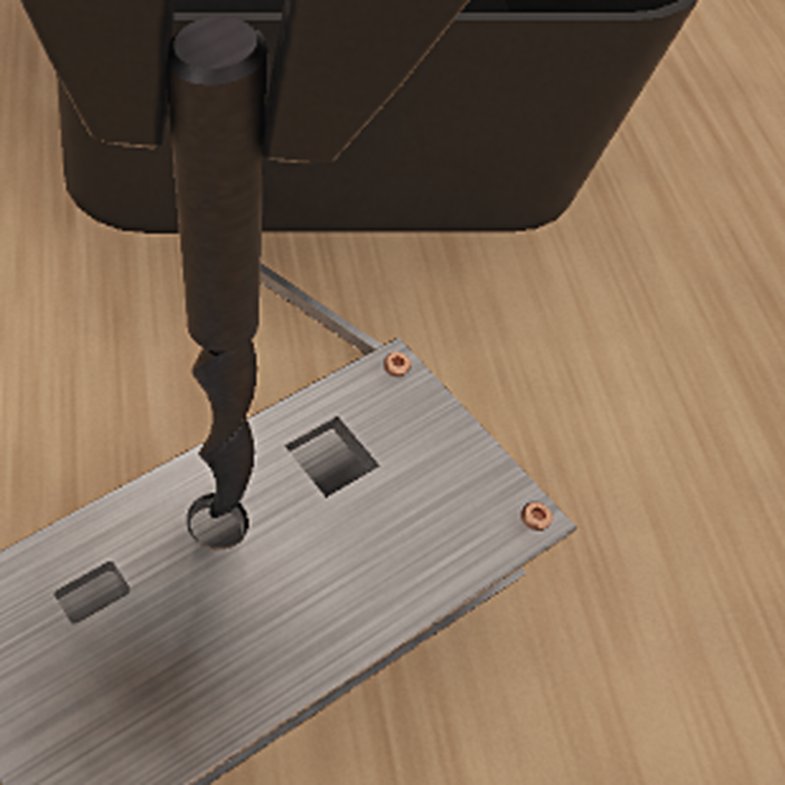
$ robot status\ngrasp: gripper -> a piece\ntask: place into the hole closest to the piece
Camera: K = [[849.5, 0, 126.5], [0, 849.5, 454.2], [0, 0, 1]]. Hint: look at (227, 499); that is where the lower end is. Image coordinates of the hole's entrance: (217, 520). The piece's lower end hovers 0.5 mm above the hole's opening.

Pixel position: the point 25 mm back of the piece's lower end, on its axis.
(225, 427)
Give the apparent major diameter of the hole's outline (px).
55
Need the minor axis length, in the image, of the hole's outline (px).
49
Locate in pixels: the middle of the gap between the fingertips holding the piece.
(213, 131)
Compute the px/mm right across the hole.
5.6
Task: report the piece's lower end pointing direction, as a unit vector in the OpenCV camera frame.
[0.11, 0.50, 0.86]
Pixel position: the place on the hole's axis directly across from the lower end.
(217, 519)
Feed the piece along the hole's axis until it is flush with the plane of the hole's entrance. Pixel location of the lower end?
(227, 500)
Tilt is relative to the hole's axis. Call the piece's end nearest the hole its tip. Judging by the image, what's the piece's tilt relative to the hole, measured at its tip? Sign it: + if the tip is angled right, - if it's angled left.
7°
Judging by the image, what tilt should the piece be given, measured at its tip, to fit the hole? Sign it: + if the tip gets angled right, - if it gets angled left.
-7°
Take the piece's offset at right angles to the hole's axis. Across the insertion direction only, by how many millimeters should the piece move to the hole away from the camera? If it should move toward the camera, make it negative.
-4.4 mm
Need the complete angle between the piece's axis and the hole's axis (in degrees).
7
